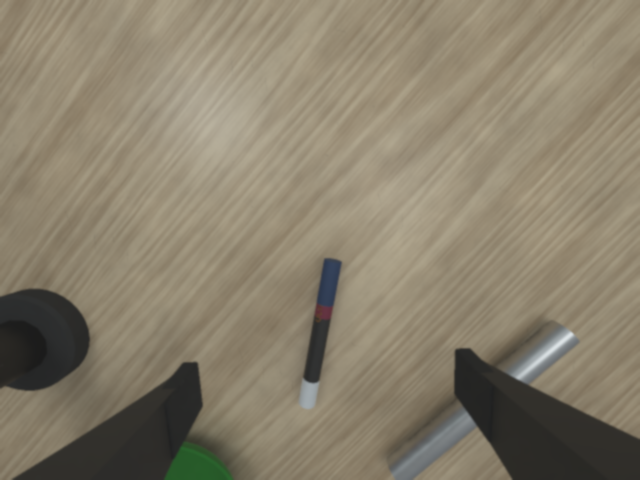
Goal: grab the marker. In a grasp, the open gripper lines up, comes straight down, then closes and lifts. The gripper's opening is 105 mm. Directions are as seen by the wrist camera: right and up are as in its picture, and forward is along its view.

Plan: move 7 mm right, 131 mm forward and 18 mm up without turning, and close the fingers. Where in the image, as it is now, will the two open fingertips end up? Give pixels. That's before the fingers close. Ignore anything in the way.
[271, 288] and [392, 282]

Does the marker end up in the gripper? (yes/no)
no
